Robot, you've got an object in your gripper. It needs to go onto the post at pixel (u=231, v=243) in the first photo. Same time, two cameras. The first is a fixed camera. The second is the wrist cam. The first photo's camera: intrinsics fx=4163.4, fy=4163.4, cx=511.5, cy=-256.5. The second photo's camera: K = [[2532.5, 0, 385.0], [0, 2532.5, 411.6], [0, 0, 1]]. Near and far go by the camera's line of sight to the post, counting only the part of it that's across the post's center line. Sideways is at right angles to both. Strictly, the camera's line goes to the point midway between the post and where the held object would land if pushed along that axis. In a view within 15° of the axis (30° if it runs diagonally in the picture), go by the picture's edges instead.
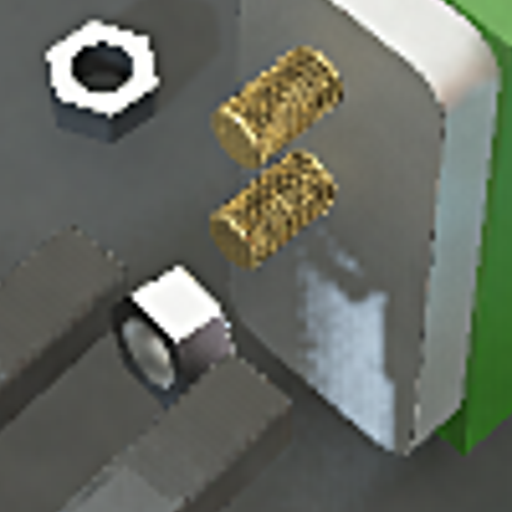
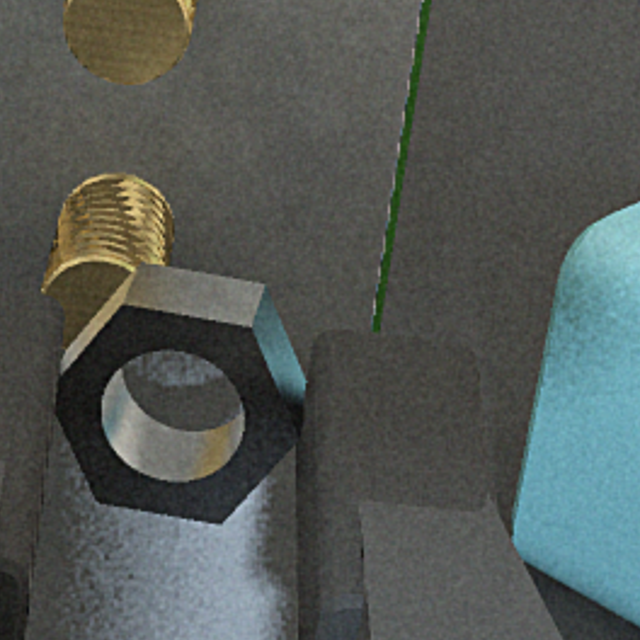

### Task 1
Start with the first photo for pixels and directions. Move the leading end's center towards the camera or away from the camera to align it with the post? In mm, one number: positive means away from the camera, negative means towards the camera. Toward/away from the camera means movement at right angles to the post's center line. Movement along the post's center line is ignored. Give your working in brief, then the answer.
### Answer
The first photo: leading end at (197,322), post at (231,243)
The second photo: leading end at (189,369), post at (99,311)
Let g be the gap along the axis, d the offset away from the first photo's camera, and s the offset downward in the first photo
s ≈ 4.4 mm
In the first photo it looks 8.3 mm out along the axis: 0.91 g + 0.41 d = 8.3
In the second photo it looks 2.2 mm out along the axis: 0.47 g + 0.83 d + 0.29 s = 2.2
Solving: g = 11.6 mm, d = -5.4 mm
Answer: 5.4
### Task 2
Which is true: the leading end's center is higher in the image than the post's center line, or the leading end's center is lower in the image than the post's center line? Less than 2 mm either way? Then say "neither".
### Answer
Lower
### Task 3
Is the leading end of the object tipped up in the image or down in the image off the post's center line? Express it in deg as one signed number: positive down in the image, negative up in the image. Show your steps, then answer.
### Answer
Leading end at (197,322)
10 mm back along its center line: (126,367)
If it were straight, that would be at (131,376)
The difference has a component of 10.3 px up in the image
At about 9.23 px/mm, that's 10.3 / 9.23 = 1.1 mm
Its back end leans asin(1.1 / 10) = 6° that way, so its leading end points down in the image
Answer: 6
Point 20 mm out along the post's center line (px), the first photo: (101,348)
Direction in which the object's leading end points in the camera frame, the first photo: [0.73, -0.41, 0.54]
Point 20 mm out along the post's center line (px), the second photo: (64,472)
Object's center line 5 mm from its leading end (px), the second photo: (177,403)
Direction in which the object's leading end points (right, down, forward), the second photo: [0.08, -0.42, 0.91]
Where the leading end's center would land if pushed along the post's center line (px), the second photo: (202,281)
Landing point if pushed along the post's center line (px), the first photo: (271,261)
